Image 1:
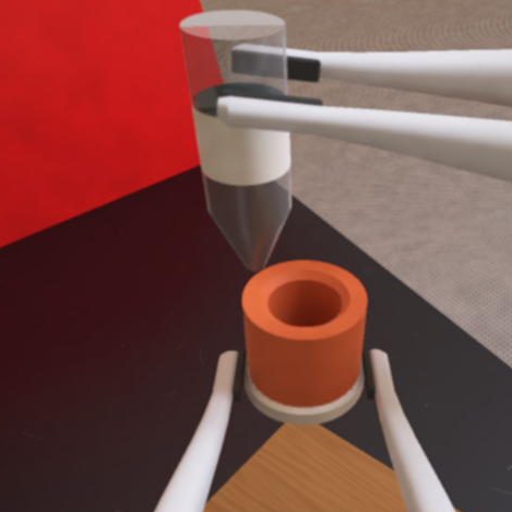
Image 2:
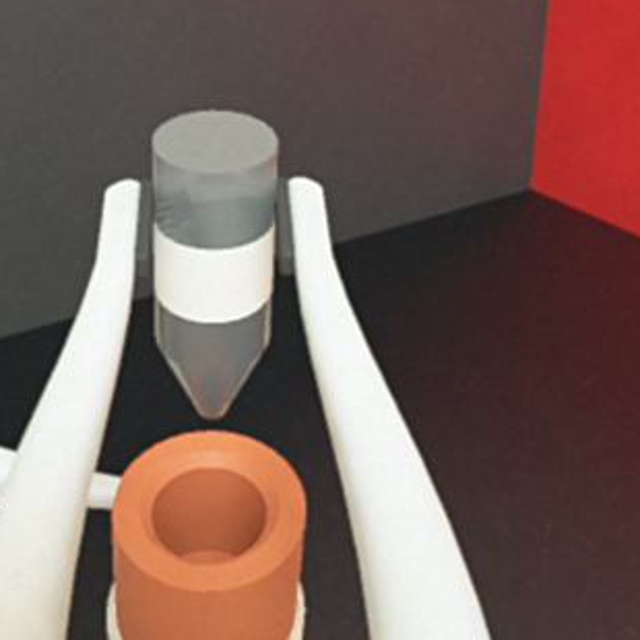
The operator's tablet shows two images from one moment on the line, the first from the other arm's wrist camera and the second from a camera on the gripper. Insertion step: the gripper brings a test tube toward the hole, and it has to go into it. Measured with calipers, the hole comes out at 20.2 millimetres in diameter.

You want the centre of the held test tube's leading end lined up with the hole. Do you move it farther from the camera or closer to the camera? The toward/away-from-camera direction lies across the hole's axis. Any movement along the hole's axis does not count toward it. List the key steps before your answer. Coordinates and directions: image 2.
Image 2: tip at [212, 408], hole at [209, 505]
Image 1: tip at [255, 265], hole at [305, 296]
Let g be the gap along the axis, d the offset away from image 2's camera, and s the offset to the right in image 2
s ≈ -0.1 mm
In image 2 it looks 16.1 mm out along the axis: 0.64 g + 0.77 d = 16.1
In image 1 it looks -12.6 mm across the axis (right is positive): -1.0 d + 0.02 s = -12.6
Solving: g = 10.0 mm, d = 12.6 mm
Answer: Closer
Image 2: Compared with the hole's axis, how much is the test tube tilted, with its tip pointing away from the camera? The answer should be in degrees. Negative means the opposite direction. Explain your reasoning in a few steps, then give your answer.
If it were straight, the test tube would be seen about 45° from end-on
It's seen about 46° from end-on
Its back end leans 46 - 45 = 1° farther from the camera, so its tip points closer to the camera
Answer: -1
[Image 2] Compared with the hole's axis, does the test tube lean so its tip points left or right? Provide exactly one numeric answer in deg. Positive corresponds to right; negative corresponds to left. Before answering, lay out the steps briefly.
Tip at [212, 408]
50 mm back along its center line: [215, 169]
If it were straight, that would be at [219, 173]
The difference has a component of 4.4 px left
At about 6.42 px/mm, that's 4.4 / 6.42 = 0.7 mm
Its back end leans asin(0.7 / 50) = 1° that way, so its tip points right
Answer: +1
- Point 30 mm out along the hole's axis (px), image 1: [306, 195]
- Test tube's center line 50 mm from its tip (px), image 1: [235, 54]
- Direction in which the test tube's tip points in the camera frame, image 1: [-0.03, 0.73, 0.68]
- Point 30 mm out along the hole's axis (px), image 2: [213, 375]
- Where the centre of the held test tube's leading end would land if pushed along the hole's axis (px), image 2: [210, 448]
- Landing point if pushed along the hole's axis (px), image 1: [257, 295]
